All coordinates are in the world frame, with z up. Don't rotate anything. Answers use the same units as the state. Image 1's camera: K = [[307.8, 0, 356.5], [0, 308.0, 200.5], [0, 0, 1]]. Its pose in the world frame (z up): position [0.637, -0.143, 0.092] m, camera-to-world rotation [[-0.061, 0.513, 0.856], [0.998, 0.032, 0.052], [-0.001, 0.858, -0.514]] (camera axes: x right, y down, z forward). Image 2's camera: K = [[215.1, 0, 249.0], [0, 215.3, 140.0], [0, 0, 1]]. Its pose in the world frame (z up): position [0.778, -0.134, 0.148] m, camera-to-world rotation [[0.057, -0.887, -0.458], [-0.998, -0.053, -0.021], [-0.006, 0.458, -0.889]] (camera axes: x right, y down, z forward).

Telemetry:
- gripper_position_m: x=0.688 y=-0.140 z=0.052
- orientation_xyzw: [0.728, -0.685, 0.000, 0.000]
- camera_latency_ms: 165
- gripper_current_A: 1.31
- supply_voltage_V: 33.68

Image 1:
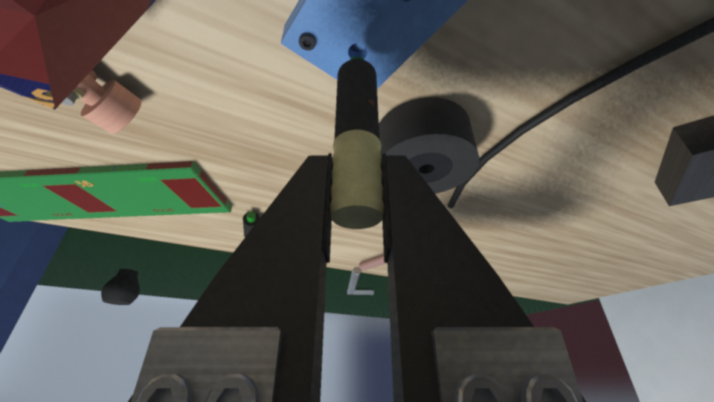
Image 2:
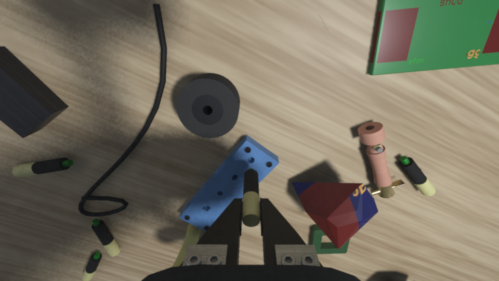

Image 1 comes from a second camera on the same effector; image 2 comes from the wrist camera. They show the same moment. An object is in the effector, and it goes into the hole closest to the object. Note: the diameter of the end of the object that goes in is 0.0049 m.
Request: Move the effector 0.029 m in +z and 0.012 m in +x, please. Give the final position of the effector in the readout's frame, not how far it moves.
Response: x=0.700 y=-0.140 z=0.081
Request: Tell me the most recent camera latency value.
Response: 165 ms
